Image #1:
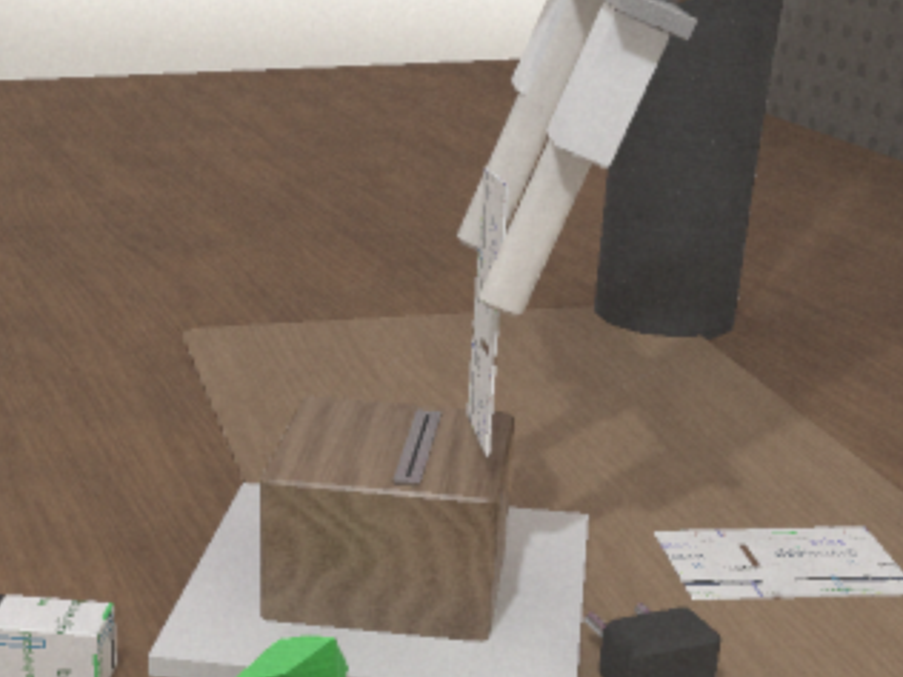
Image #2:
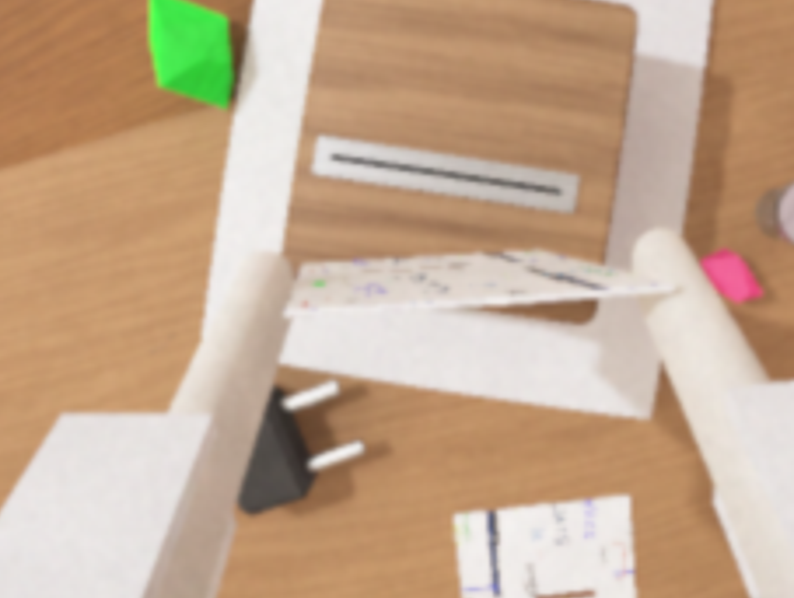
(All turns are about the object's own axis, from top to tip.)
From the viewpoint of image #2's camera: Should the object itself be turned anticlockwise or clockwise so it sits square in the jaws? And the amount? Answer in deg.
0°
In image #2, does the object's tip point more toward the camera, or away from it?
Away
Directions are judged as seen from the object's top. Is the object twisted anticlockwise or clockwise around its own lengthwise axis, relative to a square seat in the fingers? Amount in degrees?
0°
